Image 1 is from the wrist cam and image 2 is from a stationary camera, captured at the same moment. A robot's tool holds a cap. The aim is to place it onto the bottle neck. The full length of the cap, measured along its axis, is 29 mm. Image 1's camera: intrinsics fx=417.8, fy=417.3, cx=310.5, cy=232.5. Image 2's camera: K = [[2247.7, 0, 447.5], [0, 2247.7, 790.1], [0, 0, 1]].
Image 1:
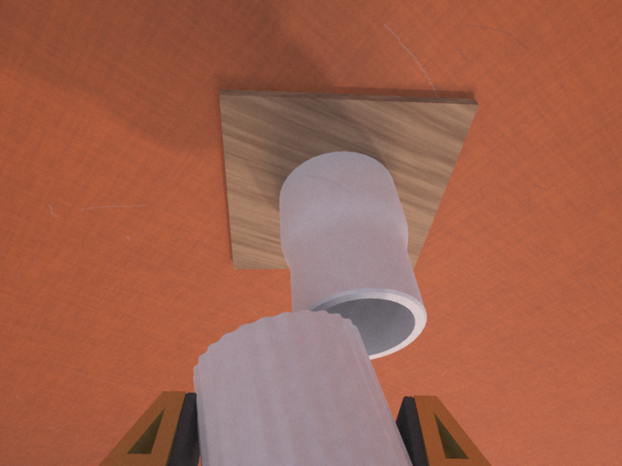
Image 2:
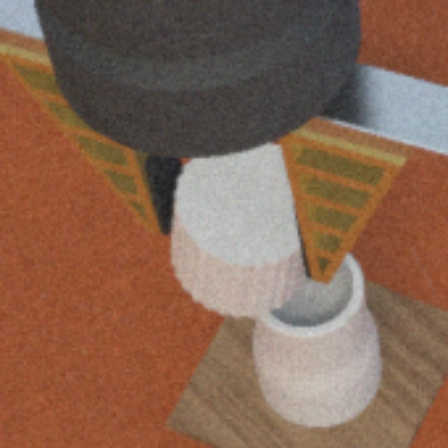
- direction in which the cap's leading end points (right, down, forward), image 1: [-0.27, -0.70, 0.66]
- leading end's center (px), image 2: (239, 254)
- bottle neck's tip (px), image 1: (360, 330)

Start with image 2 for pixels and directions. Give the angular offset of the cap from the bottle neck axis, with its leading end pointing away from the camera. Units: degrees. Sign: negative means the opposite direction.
7

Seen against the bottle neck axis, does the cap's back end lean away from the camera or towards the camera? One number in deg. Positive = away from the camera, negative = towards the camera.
-7

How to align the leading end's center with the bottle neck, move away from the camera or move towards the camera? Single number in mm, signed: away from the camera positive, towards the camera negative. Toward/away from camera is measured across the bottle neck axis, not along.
-9.2

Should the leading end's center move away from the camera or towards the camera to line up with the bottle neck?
towards
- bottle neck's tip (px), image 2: (306, 286)
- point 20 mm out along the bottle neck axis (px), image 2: (300, 244)
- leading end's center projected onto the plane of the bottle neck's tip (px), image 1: (279, 336)
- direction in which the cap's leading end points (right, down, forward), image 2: [-0.16, 0.24, 0.96]
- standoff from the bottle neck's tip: 5.7 mm
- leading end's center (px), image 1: (279, 359)

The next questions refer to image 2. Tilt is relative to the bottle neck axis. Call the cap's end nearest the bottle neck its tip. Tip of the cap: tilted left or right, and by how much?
Left by 9°

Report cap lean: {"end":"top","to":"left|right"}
{"end":"top","to":"right"}
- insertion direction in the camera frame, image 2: [0.02, 0.33, 0.94]
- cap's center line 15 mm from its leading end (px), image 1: (296, 429)
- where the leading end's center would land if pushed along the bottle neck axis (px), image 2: (242, 266)

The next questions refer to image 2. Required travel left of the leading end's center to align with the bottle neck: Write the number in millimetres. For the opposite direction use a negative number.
-16.0

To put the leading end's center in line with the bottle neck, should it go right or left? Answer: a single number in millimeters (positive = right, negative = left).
16.0
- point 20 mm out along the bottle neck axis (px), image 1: (376, 420)
